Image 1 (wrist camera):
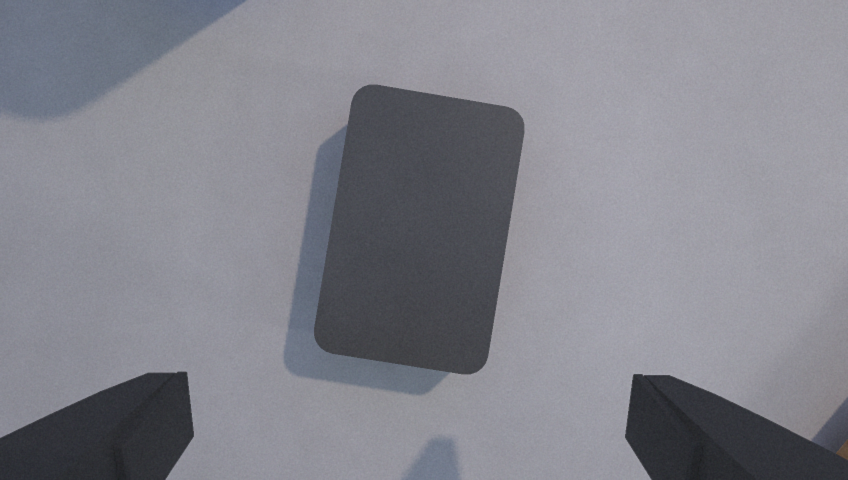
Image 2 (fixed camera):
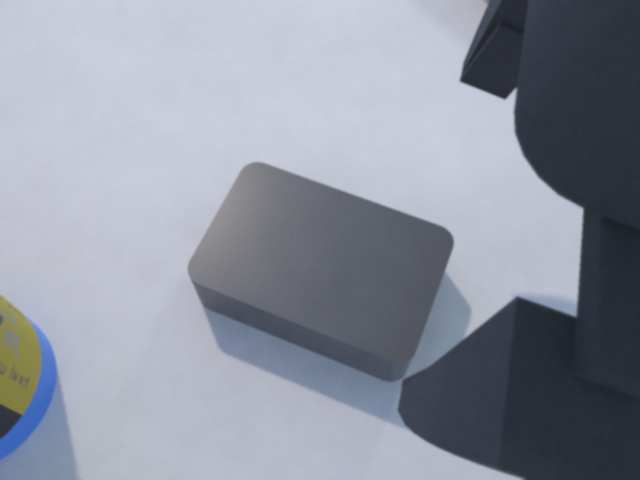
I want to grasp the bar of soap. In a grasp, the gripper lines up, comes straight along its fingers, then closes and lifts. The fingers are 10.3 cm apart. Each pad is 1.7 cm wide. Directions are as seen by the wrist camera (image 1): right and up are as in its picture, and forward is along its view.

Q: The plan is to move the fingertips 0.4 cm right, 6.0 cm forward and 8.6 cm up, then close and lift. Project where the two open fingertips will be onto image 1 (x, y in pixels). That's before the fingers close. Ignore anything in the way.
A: [280, 101] and [574, 106]

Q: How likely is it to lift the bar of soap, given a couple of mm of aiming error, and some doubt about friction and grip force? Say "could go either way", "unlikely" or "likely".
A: likely
